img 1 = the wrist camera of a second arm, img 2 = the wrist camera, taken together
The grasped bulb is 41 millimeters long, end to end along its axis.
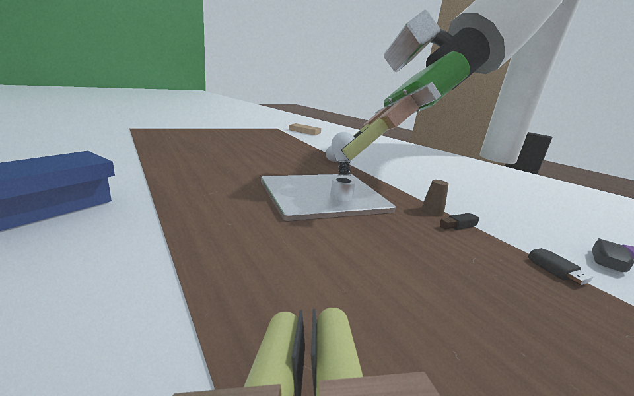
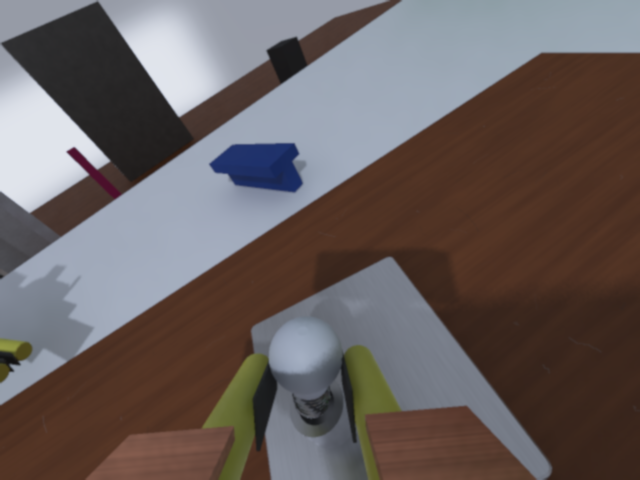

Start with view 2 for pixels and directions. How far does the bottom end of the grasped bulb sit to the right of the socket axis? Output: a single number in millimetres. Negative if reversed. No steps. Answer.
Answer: 0
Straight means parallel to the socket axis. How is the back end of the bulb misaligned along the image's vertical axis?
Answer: Tilted up
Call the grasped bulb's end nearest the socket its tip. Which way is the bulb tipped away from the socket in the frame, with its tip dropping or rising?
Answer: dropping
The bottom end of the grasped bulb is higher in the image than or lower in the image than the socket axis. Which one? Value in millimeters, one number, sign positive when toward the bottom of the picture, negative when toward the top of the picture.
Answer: 0
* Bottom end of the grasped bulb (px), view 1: [344, 175]
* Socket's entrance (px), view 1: [343, 180]
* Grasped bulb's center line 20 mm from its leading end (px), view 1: [344, 154]
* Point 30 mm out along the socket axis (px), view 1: [348, 149]
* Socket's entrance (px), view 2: [316, 403]
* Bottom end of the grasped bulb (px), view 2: [312, 399]
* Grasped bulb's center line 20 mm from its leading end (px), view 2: [308, 370]
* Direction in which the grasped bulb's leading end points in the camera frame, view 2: [0.06, 0.81, 0.58]
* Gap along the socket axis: 5 mm
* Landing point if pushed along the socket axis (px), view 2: [316, 404]
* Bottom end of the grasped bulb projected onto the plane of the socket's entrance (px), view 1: [344, 180]
